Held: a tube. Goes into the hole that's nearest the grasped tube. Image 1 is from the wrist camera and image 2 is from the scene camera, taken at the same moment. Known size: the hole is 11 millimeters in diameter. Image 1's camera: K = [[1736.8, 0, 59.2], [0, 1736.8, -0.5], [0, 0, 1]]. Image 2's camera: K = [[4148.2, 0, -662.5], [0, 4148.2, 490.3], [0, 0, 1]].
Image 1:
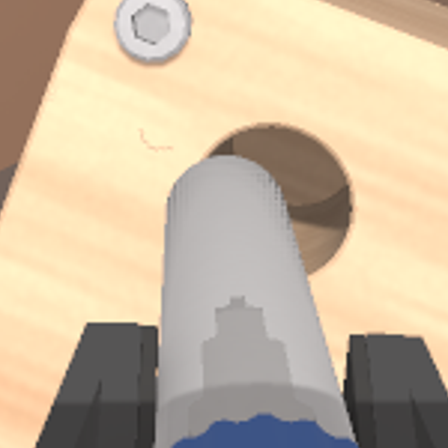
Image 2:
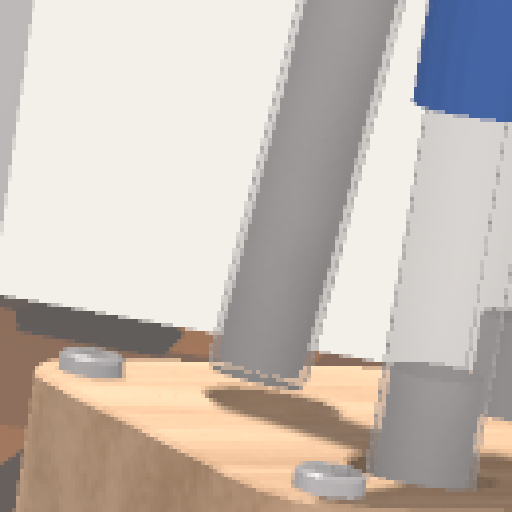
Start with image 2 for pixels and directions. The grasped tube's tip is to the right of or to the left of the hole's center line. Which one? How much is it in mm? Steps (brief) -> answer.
Leading end at (255, 378), hole at (273, 401)
Gap along the axis ≈ 2.1 mm
Pushed straight in, it lands at (251, 403)
Its miss has a component of 21.3 px to the left
Scale that way ≈ 12.63 px/mm
Offset = 21.3 / 12.63 = 1.7 mm
=> Left, 1.7 mm
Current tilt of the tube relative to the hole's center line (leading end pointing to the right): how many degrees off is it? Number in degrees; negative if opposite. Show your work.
Leading end at (255, 378)
20 mm back along its center line: (317, 135)
If it were straight, that would be at (293, 133)
The difference has a component of 23.2 px to the right
At about 12.85 px/mm, that's 23.2 / 12.85 = 1.8 mm
Its back end leans asin(1.8 / 20) = 5° that way, so its leading end points to the left
=> -5
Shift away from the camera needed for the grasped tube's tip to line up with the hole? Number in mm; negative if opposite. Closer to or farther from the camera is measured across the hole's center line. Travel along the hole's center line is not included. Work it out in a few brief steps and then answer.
Leading end at (255, 378), hole at (273, 401)
Gap along the axis ≈ 2.1 mm
Pushed straight in, it lands at (251, 403)
Its miss has a component of 5.7 px nearer to the camera
Scale that way ≈ 2.37 px/mm
Offset = 5.7 / 2.37 = 2.4 mm
=> 2.4
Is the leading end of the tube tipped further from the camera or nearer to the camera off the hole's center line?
Nearer
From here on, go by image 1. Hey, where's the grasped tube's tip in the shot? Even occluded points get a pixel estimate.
(225, 211)
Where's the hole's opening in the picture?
(270, 205)
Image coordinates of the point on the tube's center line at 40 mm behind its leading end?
(247, 392)
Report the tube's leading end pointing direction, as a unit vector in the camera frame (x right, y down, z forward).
[0.07, -0.08, 0.99]
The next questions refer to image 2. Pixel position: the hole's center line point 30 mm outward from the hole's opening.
(331, 34)
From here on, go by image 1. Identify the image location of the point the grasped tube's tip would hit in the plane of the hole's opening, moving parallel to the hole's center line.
(228, 206)
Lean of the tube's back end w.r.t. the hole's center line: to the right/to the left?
Right
